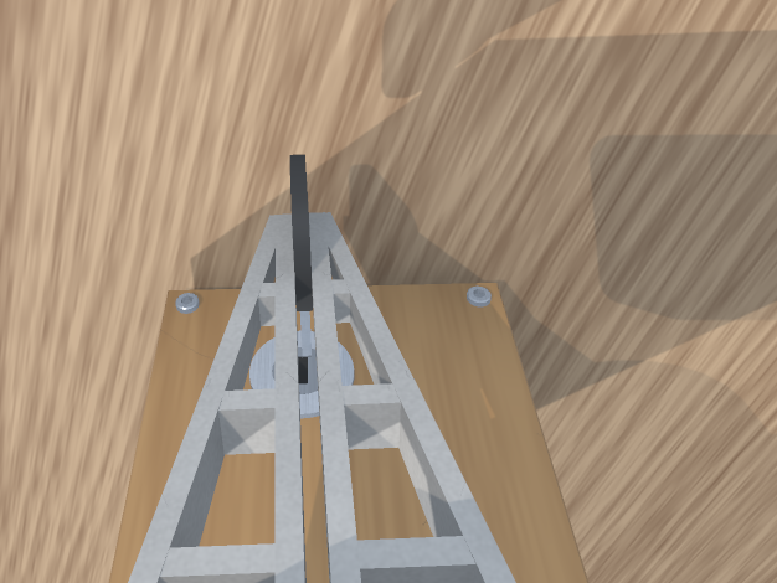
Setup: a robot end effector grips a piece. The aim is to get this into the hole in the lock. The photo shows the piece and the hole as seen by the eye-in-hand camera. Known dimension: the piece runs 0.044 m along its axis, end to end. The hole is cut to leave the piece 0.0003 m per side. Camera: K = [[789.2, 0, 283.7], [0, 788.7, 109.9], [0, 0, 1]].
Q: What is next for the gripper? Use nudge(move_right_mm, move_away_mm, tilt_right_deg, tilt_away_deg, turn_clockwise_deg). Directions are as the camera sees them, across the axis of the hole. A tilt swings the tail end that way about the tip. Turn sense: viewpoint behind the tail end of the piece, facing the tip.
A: nudge(-1.3, 2.5, 0, 0, 2)

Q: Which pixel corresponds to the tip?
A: (306, 353)

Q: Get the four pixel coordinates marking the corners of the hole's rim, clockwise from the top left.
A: (295, 356), (307, 356), (307, 383), (295, 383)

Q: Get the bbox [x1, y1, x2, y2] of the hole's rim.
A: [295, 356, 307, 383]

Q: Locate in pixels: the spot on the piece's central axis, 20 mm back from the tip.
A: (303, 280)

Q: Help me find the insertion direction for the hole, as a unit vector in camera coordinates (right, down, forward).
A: [0.05, 0.86, 0.51]

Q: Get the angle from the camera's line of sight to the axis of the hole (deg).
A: 41

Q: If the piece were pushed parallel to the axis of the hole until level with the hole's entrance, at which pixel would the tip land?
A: (308, 379)

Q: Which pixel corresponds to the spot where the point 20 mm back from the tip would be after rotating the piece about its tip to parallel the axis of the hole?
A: (303, 280)
